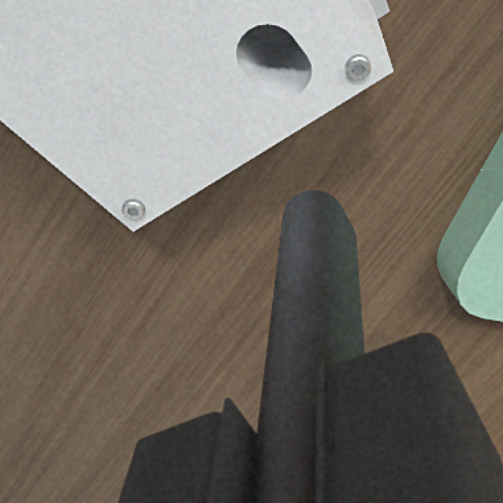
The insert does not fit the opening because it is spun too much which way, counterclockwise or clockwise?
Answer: clockwise
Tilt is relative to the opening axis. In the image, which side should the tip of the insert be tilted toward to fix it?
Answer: Left
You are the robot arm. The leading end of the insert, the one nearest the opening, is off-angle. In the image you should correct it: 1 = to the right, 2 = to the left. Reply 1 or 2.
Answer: 2
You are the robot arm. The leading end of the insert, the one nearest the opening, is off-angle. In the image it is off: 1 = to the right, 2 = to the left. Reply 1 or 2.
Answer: 1
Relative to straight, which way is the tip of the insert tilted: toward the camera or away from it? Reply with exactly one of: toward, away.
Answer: away
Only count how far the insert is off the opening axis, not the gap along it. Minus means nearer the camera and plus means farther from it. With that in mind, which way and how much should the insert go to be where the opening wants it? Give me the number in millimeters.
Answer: -11.2 mm
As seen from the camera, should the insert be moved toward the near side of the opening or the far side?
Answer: near
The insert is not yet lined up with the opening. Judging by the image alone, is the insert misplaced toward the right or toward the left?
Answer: Toward the right
